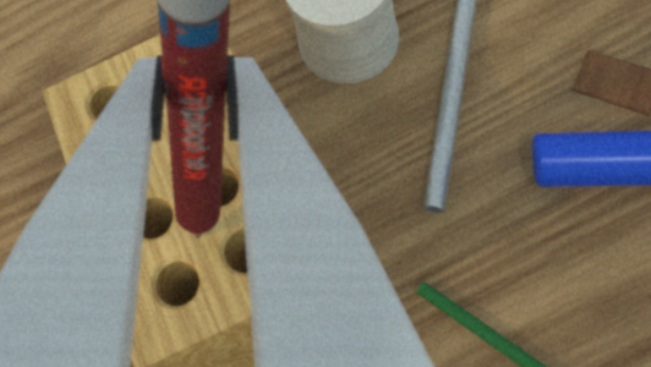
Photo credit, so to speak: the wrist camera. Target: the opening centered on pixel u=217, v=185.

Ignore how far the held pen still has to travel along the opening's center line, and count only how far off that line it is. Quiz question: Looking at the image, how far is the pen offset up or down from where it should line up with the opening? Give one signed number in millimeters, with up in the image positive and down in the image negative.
-13.5 mm
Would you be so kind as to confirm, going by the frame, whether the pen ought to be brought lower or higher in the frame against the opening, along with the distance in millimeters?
Higher, 13.5 mm
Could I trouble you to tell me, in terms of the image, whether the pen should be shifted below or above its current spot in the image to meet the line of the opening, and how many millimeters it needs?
Above, 13.5 mm
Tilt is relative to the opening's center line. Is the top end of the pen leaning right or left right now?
Right
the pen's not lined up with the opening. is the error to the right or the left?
to the left
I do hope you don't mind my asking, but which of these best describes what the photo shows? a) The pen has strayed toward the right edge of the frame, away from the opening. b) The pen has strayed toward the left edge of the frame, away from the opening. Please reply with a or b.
b
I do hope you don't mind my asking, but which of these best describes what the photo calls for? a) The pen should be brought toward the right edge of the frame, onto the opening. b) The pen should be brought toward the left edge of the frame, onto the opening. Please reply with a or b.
a
